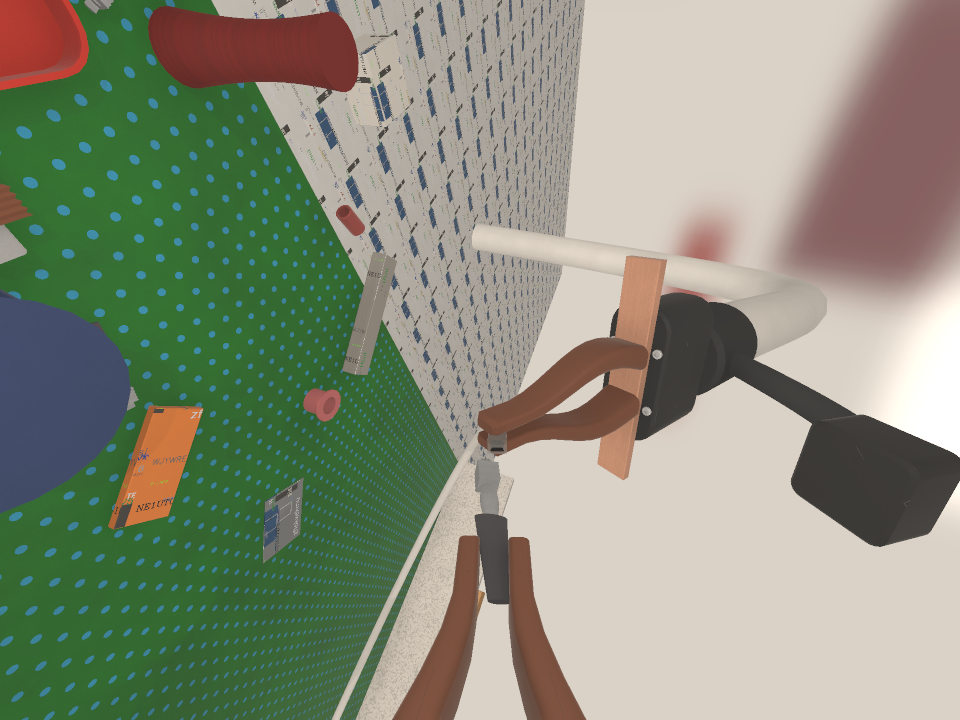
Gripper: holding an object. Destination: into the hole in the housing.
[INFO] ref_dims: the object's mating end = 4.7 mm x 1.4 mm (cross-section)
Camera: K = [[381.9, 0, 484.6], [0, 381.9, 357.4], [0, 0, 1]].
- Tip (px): [485, 460]
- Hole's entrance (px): [497, 449]
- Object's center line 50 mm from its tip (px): [496, 574]
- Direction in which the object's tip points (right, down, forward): [-0.06, -0.37, 0.93]
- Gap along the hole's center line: 0.003 m
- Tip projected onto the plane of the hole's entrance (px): [485, 455]
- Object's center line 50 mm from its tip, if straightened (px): [479, 575]
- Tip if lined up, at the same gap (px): [497, 454]

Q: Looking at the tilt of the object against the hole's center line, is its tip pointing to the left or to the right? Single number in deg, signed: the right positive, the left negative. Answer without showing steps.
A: -5

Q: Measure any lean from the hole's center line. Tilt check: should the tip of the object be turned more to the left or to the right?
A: right

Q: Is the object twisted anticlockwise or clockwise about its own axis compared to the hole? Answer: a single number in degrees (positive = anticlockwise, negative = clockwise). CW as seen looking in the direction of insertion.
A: -11

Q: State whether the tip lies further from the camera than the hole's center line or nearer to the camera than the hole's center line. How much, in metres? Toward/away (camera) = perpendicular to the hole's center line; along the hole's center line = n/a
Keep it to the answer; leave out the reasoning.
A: Further, 0.003 m
